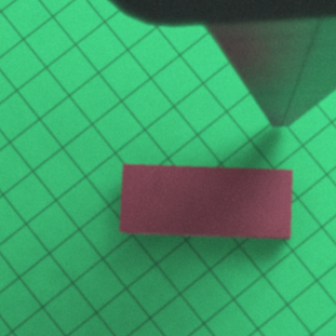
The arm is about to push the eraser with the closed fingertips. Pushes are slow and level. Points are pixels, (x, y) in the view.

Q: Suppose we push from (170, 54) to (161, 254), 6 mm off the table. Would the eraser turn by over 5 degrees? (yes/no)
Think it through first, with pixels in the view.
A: In the view, it goes mostly down.
The center of mass is at (208, 202).
The push's line passes left of the center of mass.
Pushing down, left of the center of mass, turns it counterclockwise.
Answer: yes
